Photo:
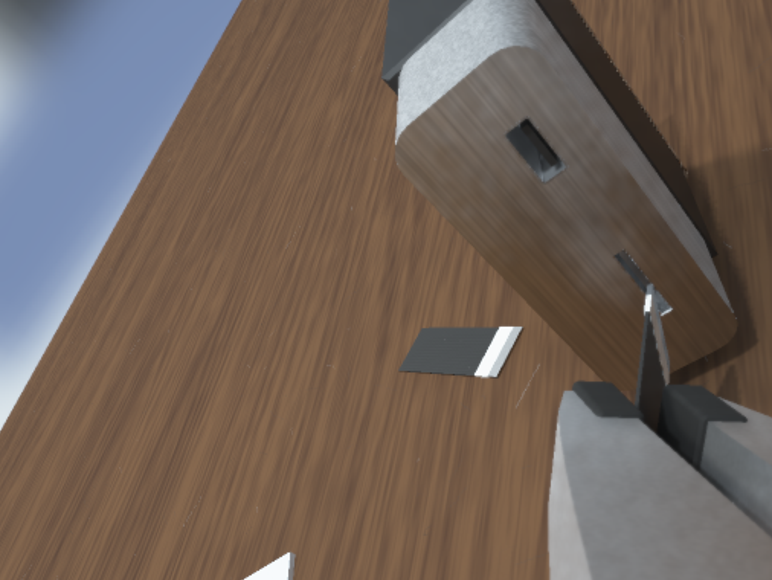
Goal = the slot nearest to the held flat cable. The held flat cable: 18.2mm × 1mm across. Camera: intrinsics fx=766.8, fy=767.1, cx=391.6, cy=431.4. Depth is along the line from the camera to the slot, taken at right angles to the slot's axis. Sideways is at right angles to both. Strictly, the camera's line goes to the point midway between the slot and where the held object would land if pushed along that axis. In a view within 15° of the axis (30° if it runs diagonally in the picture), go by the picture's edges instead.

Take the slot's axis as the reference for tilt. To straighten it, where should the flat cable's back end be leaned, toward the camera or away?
It should be leaned away from the camera.
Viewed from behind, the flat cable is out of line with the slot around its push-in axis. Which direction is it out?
Clockwise
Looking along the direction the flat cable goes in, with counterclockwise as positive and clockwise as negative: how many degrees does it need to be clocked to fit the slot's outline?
19°
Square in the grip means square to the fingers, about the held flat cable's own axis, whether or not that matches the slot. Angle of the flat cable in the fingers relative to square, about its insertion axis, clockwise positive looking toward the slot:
-24°
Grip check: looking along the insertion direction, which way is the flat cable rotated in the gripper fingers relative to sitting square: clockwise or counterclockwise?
Counterclockwise
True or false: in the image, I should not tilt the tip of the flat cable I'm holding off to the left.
False
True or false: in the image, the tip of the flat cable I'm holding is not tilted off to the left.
True
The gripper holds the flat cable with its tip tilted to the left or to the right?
The tip is tilted to the right.
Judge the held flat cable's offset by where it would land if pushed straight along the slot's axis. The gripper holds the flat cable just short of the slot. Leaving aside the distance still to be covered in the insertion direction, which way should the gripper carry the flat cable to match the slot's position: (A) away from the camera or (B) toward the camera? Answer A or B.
B
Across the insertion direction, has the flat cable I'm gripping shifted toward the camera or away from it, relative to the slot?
It has shifted away from the camera.
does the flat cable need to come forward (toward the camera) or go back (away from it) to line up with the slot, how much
forward, 1.7 mm
